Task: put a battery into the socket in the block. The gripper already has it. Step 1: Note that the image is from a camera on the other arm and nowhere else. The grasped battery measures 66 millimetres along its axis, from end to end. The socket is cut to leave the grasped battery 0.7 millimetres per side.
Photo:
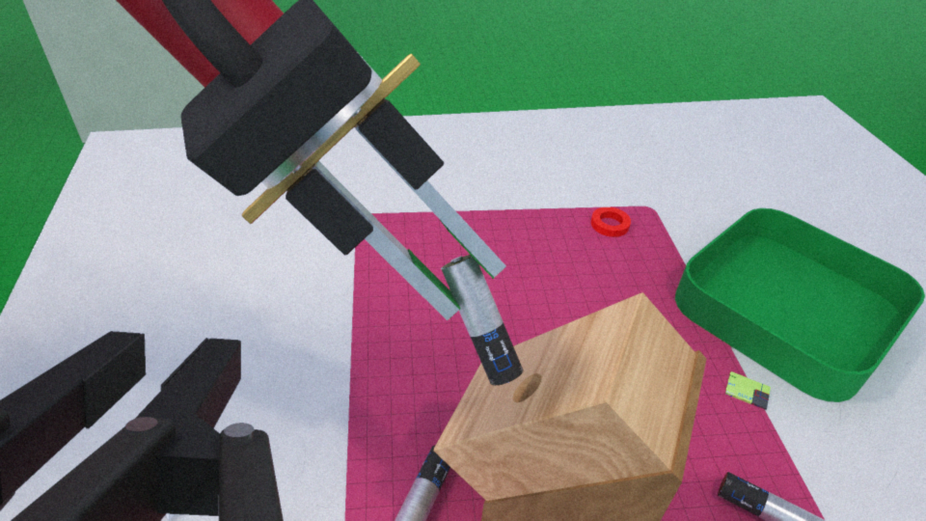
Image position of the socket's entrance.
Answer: (527, 387)
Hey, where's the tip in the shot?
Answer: (507, 377)
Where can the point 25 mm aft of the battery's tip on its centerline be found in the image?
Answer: (488, 333)
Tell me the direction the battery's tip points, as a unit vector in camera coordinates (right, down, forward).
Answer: [0.39, 0.91, 0.12]
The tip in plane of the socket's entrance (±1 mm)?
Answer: no
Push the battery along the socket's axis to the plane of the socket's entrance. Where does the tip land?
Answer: (523, 394)
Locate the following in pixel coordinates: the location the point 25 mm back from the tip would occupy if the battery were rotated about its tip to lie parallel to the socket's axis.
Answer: (474, 343)
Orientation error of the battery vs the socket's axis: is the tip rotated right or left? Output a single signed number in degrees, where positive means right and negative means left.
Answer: -21
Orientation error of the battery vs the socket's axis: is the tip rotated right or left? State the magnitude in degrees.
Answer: 21 degrees left
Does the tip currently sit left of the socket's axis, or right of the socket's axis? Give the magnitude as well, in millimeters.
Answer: 3.5 mm left
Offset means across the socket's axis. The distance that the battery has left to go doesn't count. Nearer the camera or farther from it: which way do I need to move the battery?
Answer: Farther from it.
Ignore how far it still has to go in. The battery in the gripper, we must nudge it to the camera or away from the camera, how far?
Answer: Away from the camera, 2.8 mm.
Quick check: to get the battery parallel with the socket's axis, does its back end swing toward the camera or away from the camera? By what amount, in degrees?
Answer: 3 degrees toward
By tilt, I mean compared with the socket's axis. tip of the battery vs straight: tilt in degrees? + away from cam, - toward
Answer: -3°
